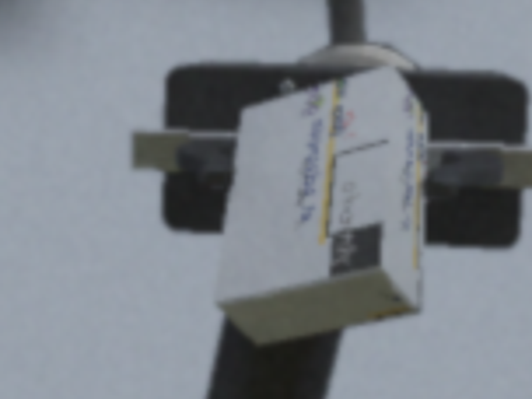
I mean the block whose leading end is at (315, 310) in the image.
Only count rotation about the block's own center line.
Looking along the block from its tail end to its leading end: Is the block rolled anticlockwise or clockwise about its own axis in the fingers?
Clockwise
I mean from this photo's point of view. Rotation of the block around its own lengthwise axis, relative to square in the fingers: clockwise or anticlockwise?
Anticlockwise
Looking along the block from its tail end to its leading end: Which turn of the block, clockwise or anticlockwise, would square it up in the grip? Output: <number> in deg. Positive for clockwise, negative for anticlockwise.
-27
